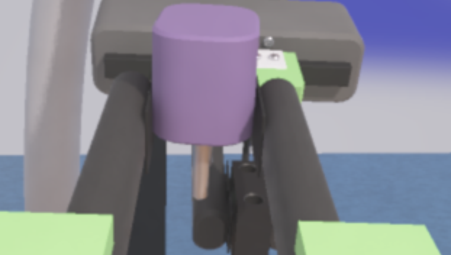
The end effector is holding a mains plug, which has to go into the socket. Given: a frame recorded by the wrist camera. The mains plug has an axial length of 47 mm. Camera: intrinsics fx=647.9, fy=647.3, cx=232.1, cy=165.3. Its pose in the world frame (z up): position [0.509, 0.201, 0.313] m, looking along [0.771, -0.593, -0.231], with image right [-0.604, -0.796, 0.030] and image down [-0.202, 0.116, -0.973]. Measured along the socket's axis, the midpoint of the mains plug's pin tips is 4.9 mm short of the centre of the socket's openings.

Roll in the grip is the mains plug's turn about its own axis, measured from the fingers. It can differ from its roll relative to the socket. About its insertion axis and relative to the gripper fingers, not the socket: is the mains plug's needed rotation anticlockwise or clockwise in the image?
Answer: anticlockwise

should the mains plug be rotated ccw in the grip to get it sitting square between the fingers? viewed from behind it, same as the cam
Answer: yes

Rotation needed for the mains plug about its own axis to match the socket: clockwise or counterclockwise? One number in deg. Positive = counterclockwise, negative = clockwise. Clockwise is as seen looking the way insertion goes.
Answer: +5.7

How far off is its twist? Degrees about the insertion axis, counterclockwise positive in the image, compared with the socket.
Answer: -5.7

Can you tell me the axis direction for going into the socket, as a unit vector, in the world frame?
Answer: [0.22, -0.13, -0.97]

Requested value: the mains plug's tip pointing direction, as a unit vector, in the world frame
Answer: [0.20, -0.12, -0.97]

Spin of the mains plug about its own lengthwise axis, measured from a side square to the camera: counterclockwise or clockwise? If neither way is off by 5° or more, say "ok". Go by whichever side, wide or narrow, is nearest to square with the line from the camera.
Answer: ok

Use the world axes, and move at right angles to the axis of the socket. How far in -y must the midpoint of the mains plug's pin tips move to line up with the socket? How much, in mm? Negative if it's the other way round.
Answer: +17

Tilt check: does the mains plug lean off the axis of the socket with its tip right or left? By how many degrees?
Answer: Right, 0.5°

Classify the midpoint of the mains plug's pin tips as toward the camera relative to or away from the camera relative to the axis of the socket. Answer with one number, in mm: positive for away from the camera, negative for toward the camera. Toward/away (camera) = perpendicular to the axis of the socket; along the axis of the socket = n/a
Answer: -9

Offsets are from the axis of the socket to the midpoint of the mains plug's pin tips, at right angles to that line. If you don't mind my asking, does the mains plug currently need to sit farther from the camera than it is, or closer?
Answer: farther

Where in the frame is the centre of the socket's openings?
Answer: [251, 182]

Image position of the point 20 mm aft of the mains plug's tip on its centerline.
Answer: [204, 115]

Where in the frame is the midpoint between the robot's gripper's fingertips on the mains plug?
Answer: [204, 101]

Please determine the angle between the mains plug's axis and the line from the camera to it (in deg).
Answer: 62.0°

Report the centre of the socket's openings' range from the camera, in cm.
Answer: 19.7 cm

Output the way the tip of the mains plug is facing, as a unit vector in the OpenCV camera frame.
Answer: [-0.05, 0.89, 0.45]

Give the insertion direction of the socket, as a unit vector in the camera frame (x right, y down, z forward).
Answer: [-0.06, 0.88, 0.47]

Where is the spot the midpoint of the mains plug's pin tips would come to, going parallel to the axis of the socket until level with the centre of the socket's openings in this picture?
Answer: [201, 194]

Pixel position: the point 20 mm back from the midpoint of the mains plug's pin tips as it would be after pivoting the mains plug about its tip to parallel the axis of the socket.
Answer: [205, 116]

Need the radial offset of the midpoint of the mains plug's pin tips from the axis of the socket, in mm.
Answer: 17 mm
